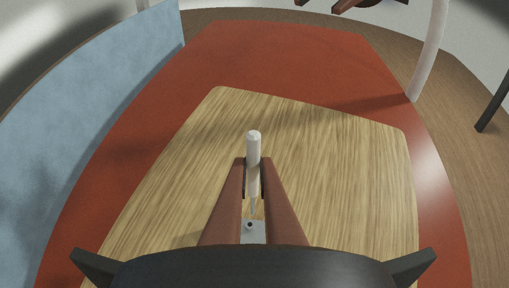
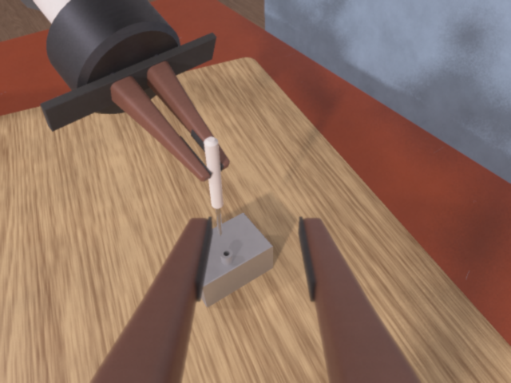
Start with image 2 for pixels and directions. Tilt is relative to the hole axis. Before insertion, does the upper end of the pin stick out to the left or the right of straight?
right

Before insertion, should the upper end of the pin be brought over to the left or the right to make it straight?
left

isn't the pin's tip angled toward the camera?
no

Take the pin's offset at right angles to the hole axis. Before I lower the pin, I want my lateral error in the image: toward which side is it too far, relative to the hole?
The left.

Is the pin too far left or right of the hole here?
left
